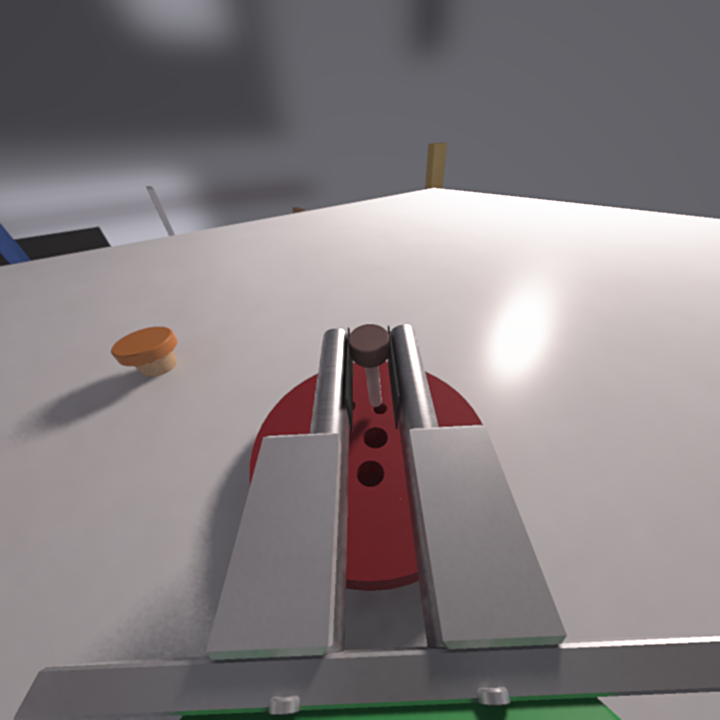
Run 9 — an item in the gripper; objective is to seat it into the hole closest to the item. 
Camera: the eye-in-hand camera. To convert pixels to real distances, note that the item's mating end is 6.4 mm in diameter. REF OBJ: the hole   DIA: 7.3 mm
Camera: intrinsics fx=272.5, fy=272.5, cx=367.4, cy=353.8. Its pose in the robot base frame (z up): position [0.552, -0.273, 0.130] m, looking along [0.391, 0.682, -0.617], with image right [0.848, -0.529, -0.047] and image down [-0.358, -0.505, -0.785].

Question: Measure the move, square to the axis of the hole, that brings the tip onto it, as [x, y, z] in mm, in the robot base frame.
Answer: [1.7, -1.1, 0.0]
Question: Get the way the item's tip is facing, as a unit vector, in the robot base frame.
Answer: [0.12, 0.12, -0.99]
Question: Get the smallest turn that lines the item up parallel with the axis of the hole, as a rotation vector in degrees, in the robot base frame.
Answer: [-7, 7, 0]
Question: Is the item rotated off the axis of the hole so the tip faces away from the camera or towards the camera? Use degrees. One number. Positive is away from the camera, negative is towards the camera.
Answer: +9.4
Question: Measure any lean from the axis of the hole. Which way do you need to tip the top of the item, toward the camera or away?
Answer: away
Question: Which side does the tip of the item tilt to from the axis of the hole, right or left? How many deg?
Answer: Right, 1.9 degrees
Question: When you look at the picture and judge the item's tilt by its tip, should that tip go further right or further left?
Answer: The tip should go further left.
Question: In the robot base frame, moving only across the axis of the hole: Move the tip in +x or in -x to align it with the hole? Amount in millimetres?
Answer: +x, 2 mm
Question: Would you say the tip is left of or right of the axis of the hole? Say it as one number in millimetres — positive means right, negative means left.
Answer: -2
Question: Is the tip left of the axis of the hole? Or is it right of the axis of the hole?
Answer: Left
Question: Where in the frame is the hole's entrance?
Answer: [379, 408]
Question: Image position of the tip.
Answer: [375, 402]
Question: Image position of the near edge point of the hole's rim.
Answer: [379, 413]
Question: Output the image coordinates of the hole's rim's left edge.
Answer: [373, 408]
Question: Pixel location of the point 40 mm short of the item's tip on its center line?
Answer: [370, 351]
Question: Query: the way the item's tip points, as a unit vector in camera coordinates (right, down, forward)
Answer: [0.08, 0.67, 0.74]
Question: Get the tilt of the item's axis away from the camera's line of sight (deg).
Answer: 32.5 degrees
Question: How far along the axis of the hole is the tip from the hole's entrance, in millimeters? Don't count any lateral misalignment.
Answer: 5 mm
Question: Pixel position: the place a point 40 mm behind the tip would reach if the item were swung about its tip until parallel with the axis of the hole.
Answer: [373, 341]
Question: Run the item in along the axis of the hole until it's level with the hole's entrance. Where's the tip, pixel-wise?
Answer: [375, 408]
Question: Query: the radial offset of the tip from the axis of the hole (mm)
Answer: 2 mm
